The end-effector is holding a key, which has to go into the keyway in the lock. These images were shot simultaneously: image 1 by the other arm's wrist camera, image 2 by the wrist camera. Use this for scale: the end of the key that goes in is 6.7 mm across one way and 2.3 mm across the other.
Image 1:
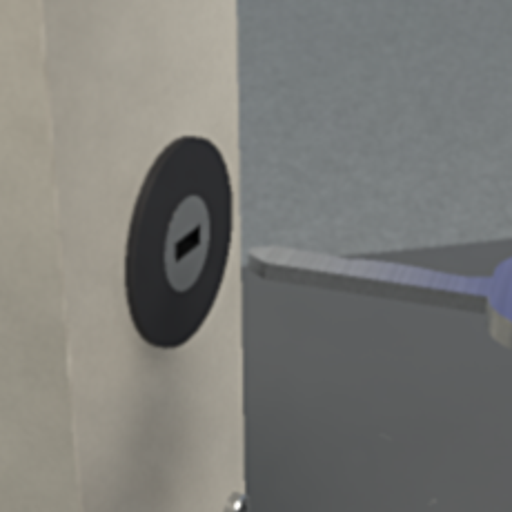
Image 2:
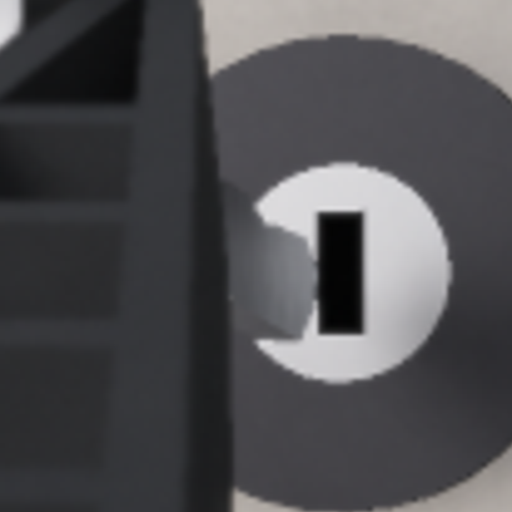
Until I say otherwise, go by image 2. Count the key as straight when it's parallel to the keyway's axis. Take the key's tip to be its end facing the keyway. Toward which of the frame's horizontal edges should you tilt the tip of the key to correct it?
Toward the top edge

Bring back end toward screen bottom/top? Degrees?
Toward screen bottom, 7°

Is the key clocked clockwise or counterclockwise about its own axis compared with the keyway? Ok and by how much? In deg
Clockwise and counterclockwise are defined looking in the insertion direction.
clockwise, 2°

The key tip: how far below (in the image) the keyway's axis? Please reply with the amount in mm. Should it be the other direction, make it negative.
1.2

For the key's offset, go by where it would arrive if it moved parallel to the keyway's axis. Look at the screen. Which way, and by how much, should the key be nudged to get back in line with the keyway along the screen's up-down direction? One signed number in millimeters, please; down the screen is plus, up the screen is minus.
-1.2 mm

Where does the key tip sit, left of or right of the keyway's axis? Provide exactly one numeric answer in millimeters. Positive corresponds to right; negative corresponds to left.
0.0
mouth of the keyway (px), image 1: (187, 243)
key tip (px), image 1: (250, 257)
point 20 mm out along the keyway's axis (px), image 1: (331, 267)
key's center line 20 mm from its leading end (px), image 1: (408, 281)
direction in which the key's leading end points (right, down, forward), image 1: [-0.94, -0.13, 0.32]
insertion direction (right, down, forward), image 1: [-0.89, -0.14, 0.44]
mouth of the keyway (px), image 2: (341, 272)
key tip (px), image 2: (295, 288)
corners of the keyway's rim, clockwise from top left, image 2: (315, 211), (364, 210), (366, 334), (317, 335)
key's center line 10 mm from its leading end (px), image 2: (251, 259)
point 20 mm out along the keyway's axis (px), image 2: (241, 259)
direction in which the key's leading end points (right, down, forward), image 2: [-0.01, 0.18, 0.98]
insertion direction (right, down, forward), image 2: [0.02, 0.06, 1.00]
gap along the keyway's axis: 9.5 mm
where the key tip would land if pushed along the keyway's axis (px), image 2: (340, 293)
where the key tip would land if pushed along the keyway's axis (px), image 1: (183, 246)
